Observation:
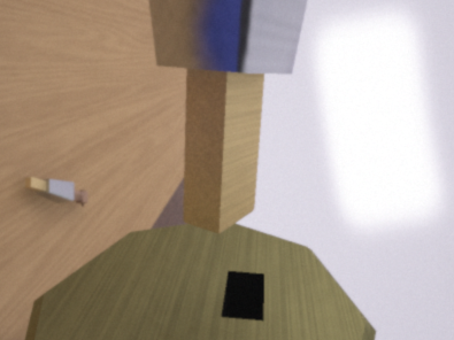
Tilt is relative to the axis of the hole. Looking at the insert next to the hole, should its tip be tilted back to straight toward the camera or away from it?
Its tip should be tilted back away from the camera.
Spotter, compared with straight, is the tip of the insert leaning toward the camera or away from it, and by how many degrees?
Toward the camera, 8.3°
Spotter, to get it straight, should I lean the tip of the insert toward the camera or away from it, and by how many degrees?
Away from the camera, 8.3°
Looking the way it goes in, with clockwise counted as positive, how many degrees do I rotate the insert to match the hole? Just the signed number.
-26.6
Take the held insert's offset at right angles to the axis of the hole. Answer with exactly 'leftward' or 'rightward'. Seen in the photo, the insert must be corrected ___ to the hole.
rightward
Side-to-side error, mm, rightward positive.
-3.8 mm
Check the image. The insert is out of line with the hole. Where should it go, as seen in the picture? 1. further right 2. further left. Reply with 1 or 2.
1
